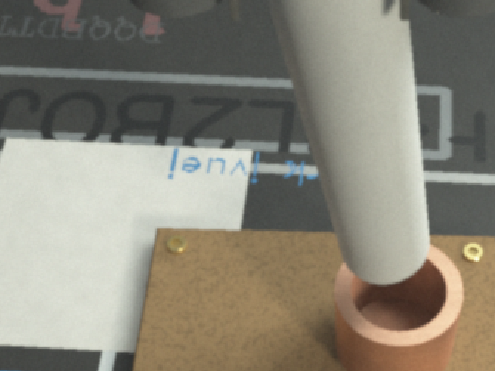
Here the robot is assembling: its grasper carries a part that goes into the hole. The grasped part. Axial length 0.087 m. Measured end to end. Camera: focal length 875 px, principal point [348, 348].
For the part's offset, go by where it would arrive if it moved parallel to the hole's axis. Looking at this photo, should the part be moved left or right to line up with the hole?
It should be moved right.
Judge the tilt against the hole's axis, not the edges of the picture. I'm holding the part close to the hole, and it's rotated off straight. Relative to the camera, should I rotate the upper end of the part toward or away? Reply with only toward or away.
away
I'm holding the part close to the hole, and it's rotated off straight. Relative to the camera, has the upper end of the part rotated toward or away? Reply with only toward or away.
toward
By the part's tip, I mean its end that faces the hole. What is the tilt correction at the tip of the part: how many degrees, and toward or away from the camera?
7° toward the camera
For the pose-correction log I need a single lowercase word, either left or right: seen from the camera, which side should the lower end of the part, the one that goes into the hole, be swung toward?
left
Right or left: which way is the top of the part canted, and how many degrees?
Left, 7 degrees
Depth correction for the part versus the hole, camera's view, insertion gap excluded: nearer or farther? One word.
nearer
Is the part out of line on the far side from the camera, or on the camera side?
On the far side from the camera, 1.2 mm.
